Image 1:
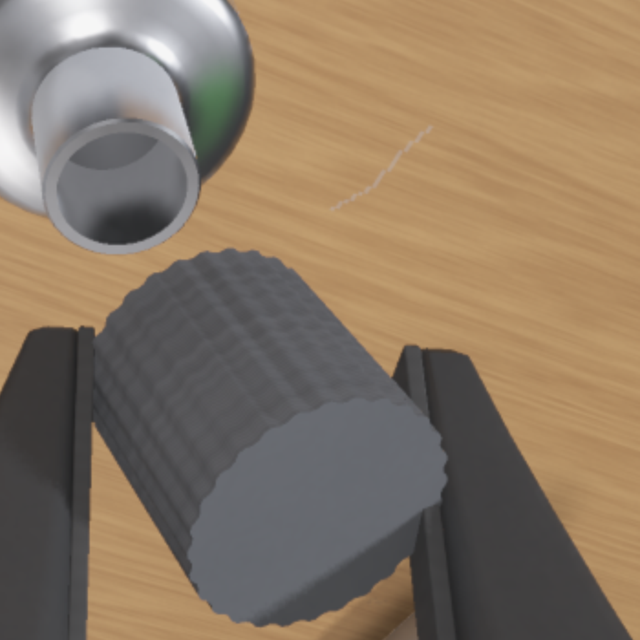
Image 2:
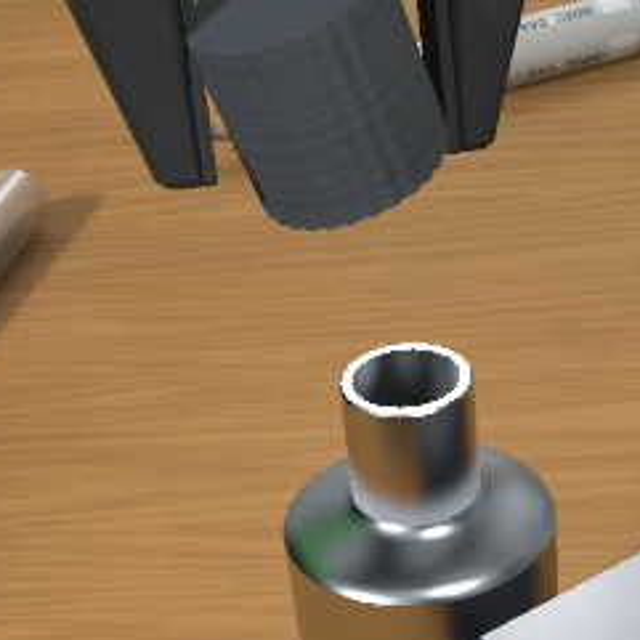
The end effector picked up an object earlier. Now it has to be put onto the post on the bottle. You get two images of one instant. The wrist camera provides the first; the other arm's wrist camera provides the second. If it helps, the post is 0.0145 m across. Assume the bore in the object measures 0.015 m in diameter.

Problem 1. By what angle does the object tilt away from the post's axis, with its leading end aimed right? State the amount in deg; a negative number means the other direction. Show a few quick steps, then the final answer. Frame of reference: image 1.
Leading end at (201, 357)
10 mm back along its center line: (260, 436)
If it were straight, that would be at (223, 442)
The difference has a component of 37.7 px right
At about 14.06 px/mm, that's 37.7 / 14.06 = 2.7 mm
Its back end leans asin(2.7 / 10) = 16° that way, so its leading end points left
Final answer: -16
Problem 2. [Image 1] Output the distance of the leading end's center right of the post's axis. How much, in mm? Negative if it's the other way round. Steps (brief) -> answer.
Leading end at (201, 357), post at (122, 189)
Gap along the axis ≈ 25.0 mm
Pushed straight on, it lands at (158, 189)
Its miss has a component of 35.3 px right
Scale that way ≈ 11.15 px/mm
Offset = 35.3 / 11.15 = 3.2 mm
Final answer: 3.2
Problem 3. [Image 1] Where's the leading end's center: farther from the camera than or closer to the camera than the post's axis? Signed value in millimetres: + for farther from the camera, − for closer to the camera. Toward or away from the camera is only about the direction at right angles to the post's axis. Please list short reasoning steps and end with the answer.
Image 1: leading end at (201, 357), post at (122, 189)
Image 2: leading end at (355, 167), post at (406, 377)
Let g be the gap along the axis, d the offset away from image 1's camera, and s the offset to the right in image 1
s ≈ 3.2 mm
In image 1 it looks 13.8 mm out along the axis: 0.53 g + 0.85 d - 0.02 s = 13.8
In image 2 it looks 20.6 mm out along the axis: 0.85 g + 0.44 d - 0.29 s = 20.6
Solving: g = 24.9 mm, d = 0.8 mm
Final answer: 0.8
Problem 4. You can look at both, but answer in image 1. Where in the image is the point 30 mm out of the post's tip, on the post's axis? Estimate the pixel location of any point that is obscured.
(168, 399)
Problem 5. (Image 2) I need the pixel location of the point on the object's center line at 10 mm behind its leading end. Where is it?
(317, 78)
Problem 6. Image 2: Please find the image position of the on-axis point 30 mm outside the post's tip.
(381, 110)
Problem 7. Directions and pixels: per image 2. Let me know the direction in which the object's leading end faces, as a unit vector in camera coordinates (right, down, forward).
[0.32, 0.64, 0.70]
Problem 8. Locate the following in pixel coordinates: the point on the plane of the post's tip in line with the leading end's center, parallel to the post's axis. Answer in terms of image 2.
(377, 385)
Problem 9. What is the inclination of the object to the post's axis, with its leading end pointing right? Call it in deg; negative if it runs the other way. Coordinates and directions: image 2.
15
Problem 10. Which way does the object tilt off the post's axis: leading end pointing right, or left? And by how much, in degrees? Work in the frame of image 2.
15° right
